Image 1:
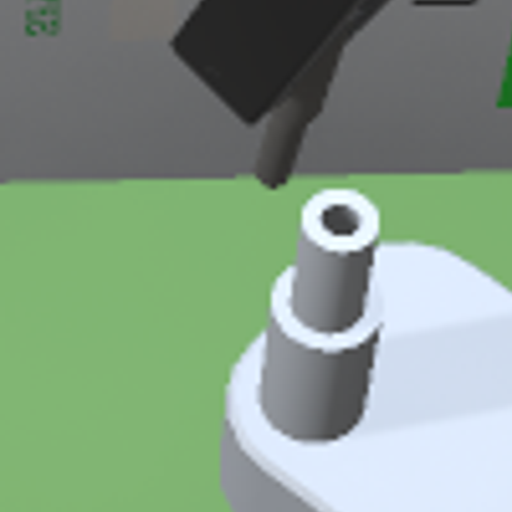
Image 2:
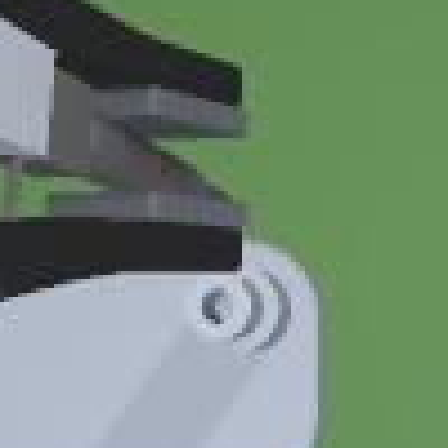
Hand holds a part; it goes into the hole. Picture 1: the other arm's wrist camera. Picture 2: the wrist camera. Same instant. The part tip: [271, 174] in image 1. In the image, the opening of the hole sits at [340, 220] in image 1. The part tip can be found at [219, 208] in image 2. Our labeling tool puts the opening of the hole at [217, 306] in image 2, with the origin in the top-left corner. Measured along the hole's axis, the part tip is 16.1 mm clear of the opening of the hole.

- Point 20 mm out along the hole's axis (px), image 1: [360, 98]
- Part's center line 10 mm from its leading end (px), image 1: [288, 122]
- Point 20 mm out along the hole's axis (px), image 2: [193, 302]
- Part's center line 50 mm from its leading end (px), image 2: [38, 121]
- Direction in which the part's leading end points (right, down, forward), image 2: [0.14, 0.07, 0.99]
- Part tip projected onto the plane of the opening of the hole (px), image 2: [236, 219]
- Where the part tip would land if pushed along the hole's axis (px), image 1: [259, 270]
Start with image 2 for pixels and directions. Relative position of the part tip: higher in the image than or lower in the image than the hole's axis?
Higher
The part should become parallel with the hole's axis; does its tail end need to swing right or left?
Right
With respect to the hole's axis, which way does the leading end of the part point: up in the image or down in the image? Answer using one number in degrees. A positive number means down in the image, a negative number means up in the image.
3
